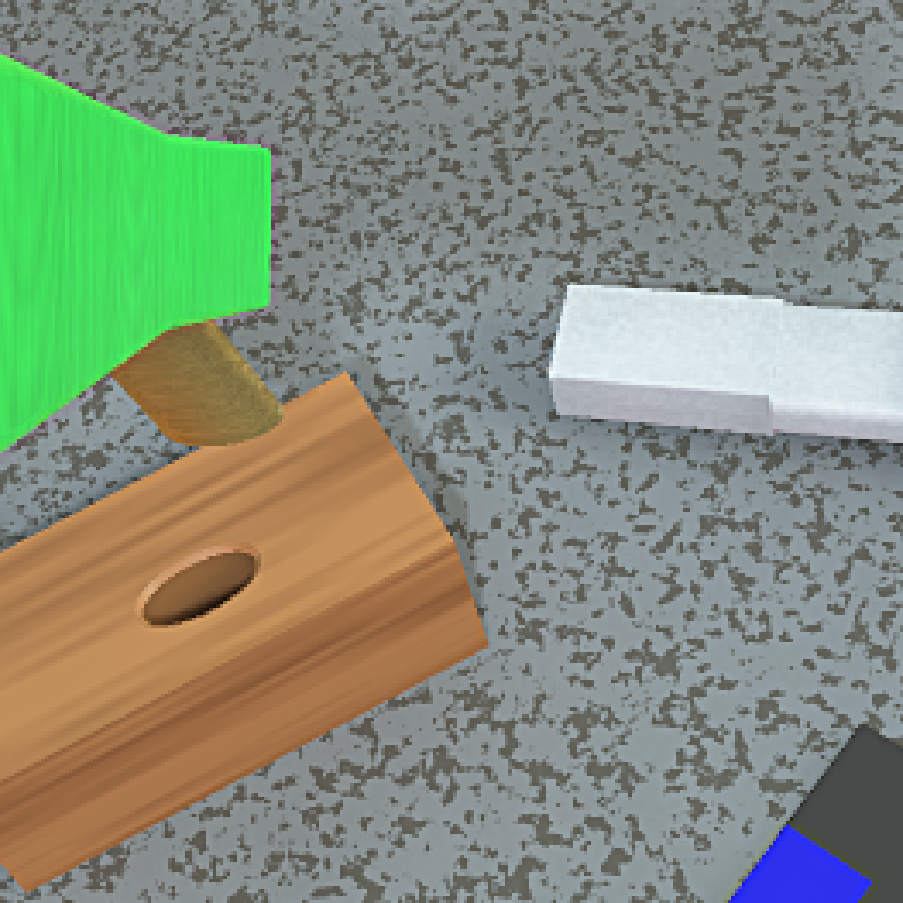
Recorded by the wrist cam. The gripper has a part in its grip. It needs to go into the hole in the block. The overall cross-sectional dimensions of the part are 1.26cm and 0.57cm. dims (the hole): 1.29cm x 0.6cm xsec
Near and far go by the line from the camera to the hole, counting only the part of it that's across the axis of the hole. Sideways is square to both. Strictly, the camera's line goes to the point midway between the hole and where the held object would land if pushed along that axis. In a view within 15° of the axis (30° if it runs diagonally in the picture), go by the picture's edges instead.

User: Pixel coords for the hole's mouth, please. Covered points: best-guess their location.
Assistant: x=197, y=585

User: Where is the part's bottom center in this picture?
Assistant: x=223, y=421

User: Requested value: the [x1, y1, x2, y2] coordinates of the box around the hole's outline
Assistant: [140, 548, 255, 622]

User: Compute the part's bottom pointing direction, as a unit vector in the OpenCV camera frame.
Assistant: [0.43, 0.55, 0.72]

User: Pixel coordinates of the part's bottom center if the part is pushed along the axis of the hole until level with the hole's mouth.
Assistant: x=279, y=544

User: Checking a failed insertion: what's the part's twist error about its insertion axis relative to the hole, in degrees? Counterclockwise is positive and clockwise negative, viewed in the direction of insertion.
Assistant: -33°

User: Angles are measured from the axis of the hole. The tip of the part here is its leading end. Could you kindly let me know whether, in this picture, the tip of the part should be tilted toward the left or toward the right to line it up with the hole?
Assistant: The tip should be tilted toward the left.

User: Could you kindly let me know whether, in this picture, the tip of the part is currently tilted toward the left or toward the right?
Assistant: The tip is tilted toward the right.

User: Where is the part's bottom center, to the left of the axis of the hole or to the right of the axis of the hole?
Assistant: Right

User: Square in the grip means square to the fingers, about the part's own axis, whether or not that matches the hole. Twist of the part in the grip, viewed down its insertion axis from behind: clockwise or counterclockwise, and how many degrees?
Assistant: Counterclockwise 3°

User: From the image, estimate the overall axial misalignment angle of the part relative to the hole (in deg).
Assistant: 10°
